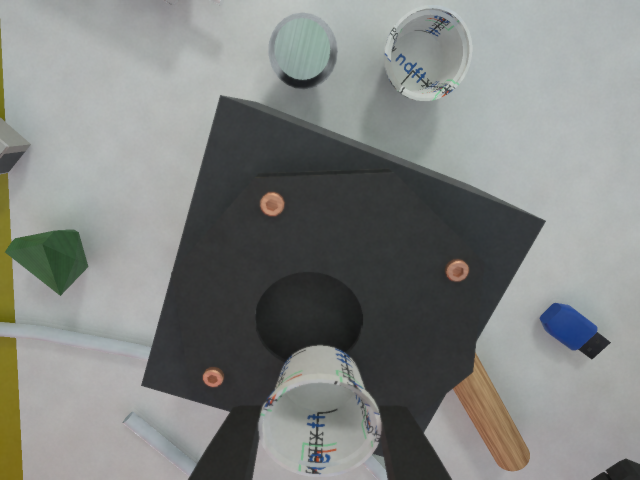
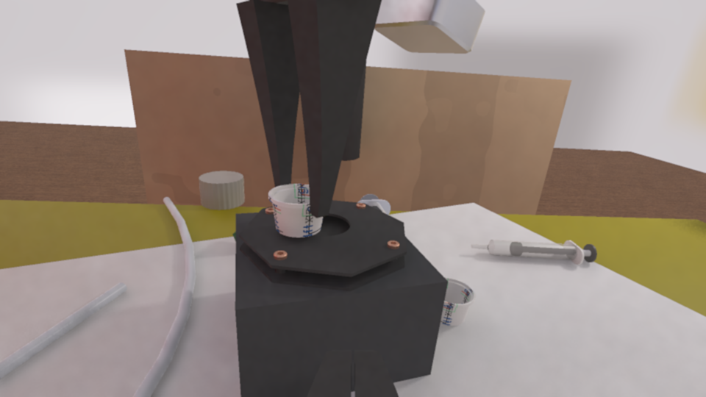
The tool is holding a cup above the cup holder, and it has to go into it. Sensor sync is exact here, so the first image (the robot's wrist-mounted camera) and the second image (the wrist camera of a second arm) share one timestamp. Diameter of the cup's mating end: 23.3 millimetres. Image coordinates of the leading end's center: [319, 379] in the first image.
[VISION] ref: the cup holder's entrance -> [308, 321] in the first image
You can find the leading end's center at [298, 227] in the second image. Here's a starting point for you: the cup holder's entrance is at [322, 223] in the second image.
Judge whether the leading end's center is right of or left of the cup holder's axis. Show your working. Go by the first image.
Leading end at [319, 379], cup holder at [308, 321]
Gap along the axis ≈ 3.3 mm
Pushed straight in, it lands at [319, 372]
Its miss has a component of 12.2 px right
Scale that way ≈ 3.41 px/mm
Offset = 12.2 / 3.41 = 3.6 mm
Answer: right
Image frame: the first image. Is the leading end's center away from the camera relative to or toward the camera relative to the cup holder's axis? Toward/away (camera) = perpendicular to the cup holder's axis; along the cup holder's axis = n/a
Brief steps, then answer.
The first image: leading end at [319, 379], cup holder at [308, 321]
The second image: leading end at [298, 227], cup holder at [322, 223]
Let g be the gap along the axis, d the offset away from the first image's camera, and s the offset to the right in the first image
s ≈ 3.6 mm
In the first image it looks 16.4 mm out along the axis: 0.51 g + 0.86 d - 0.03 s = 16.4
In the second image it looks -2.2 mm out along the axis: 0.91 g - 0.23 d - 0.36 s = -2.2
Solving: g = 3.4 mm, d = 17.2 mm
Answer: away
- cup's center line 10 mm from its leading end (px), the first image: [319, 404]
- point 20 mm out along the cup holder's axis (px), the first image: [306, 365]
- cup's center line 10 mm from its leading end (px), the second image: [298, 209]
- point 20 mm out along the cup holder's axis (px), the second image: [324, 190]
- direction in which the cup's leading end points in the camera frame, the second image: [-0.06, 0.93, 0.35]
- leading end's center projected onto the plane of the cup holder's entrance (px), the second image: [298, 232]
